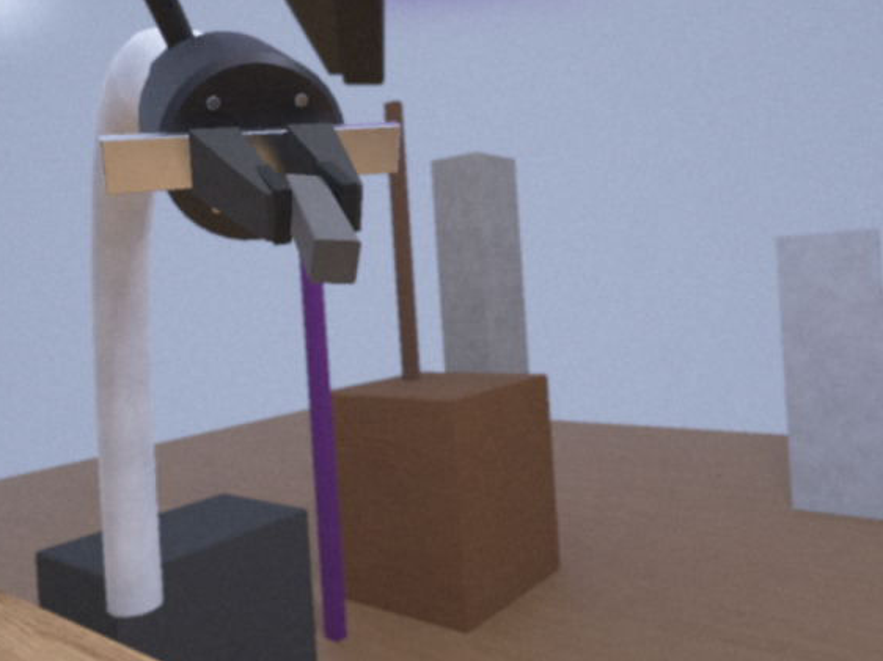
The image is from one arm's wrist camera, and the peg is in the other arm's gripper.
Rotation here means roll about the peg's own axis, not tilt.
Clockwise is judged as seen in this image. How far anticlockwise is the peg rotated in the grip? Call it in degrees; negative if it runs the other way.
-6

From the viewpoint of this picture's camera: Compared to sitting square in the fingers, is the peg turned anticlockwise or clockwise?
Clockwise
